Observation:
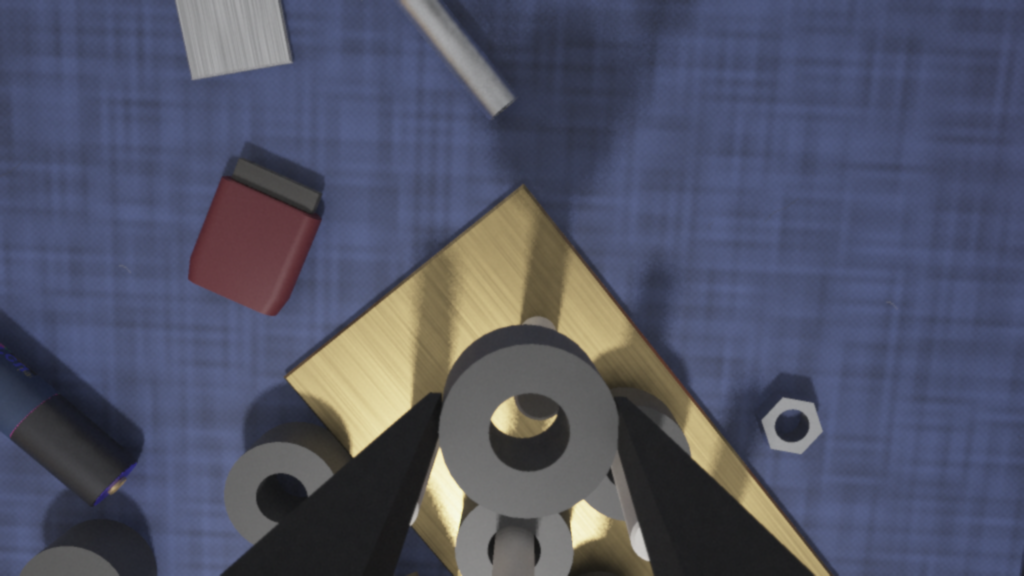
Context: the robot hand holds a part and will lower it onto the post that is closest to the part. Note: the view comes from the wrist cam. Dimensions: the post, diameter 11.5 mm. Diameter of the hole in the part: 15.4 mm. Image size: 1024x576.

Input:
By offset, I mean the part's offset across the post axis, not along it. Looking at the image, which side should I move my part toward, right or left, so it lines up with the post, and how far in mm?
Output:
Right, 4 mm
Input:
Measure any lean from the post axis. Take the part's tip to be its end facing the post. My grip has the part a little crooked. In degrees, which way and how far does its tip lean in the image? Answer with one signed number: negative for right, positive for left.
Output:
4°
